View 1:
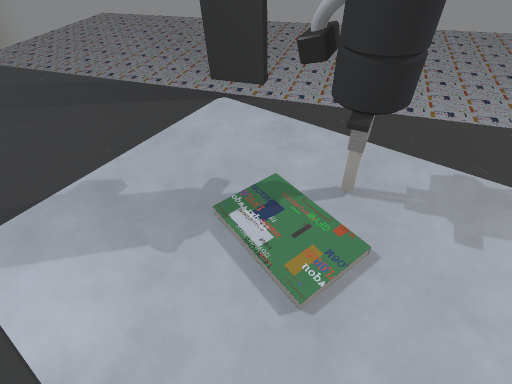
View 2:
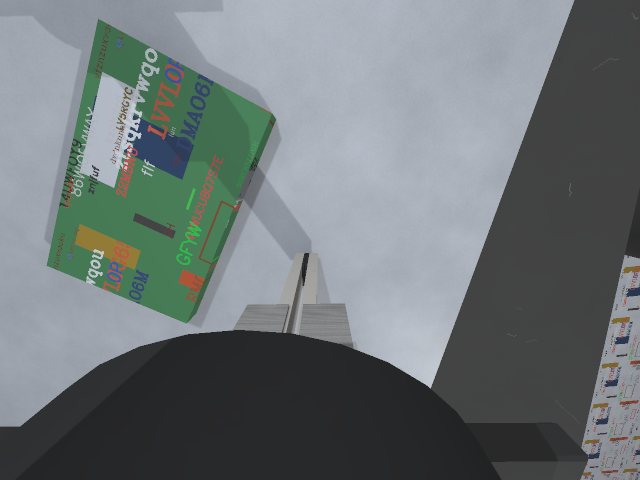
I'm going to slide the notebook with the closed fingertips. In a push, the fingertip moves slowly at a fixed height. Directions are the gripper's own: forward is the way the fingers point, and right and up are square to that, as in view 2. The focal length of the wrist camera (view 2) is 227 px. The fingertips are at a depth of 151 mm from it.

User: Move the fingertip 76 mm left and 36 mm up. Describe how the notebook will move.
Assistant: It slides along with almost no turn.

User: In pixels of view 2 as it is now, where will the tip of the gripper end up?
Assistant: [184, 210]
